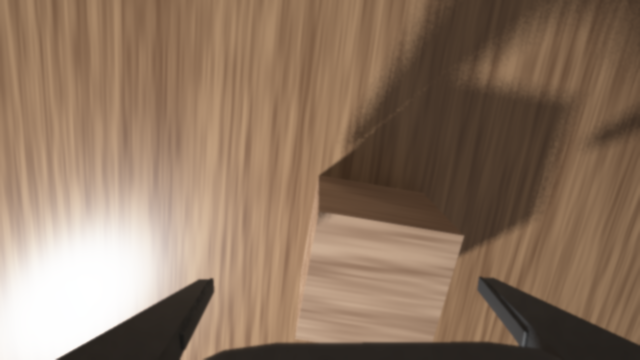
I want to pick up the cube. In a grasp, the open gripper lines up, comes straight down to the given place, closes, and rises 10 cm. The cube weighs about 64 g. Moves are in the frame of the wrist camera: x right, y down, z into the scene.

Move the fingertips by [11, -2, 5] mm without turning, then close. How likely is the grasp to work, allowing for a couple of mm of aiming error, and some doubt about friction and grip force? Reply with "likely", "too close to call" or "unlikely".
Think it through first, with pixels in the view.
Open fingertips: [251, 272] and [502, 271]
Their height above the table: 43 mm
Way in: clear.
The fingers overlap it by 5 mm from their tips.
Width at the pads: 48 mm
Once gripped, the pads press on it about 10° from head-on.
Weight: about 64 g
Center of mass: [367, 256], 4 mm horizontally from the middle of where it's gripped
The pads can hold that.
Answer: likely

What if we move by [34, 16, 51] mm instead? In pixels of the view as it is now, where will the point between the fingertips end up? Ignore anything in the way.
[411, 287]
